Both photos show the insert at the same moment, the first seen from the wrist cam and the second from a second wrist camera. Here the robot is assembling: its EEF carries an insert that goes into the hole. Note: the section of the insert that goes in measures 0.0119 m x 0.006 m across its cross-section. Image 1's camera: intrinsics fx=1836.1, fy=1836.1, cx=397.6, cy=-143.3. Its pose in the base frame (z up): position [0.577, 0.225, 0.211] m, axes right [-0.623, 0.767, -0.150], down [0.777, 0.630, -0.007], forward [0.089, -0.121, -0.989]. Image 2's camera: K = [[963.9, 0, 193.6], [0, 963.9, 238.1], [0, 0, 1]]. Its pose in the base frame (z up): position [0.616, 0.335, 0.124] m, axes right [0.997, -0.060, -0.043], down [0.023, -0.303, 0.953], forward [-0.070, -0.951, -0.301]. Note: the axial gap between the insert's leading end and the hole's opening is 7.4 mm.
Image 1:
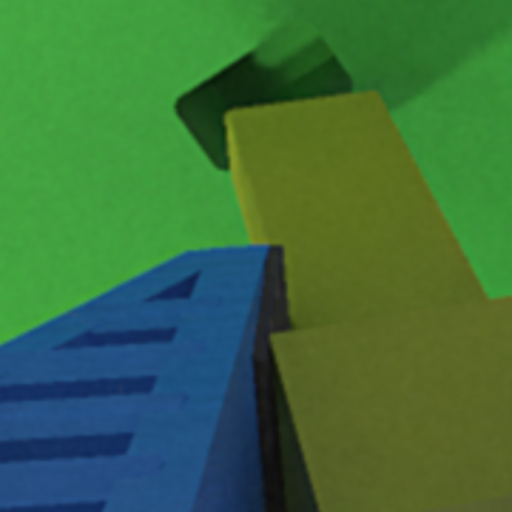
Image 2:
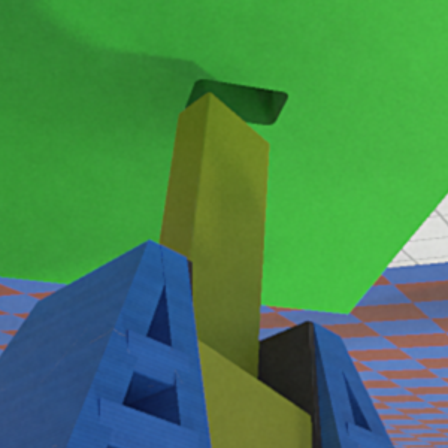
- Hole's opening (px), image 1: (263, 96)
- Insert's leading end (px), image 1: (305, 136)
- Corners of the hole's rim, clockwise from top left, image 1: (167, 103), (306, 14), (359, 89), (221, 177)
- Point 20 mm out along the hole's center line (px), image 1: (242, 194)
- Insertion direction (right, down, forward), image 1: [0.00, -0.22, 0.98]
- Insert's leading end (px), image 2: (224, 130)
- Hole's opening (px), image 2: (236, 103)
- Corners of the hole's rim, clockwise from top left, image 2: (196, 77), (291, 92), (273, 126), (182, 113)
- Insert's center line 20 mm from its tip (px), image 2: (213, 239)
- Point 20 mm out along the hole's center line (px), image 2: (243, 221)
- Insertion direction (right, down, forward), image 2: [-0.03, -0.84, 0.54]
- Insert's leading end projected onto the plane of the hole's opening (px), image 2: (222, 88)
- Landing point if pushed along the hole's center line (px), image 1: (310, 103)
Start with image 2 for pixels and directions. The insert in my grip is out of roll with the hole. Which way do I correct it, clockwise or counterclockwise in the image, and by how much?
Counterclockwise, by 30°.
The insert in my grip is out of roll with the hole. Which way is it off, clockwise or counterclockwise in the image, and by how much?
Clockwise, by 30°.
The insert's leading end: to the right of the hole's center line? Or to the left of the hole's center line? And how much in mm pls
Left, 2 mm
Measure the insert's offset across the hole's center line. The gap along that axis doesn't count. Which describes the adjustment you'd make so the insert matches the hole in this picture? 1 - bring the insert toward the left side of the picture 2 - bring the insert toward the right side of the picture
2
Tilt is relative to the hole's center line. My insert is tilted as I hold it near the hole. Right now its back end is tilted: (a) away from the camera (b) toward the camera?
b
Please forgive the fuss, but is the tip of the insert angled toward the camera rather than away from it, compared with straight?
No
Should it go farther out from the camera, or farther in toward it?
Farther out from the camera, 3 mm.
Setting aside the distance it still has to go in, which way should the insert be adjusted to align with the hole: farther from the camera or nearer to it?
Farther
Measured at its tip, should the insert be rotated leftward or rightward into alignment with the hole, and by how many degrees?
Leftward, 6°
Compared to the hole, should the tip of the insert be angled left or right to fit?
Left.
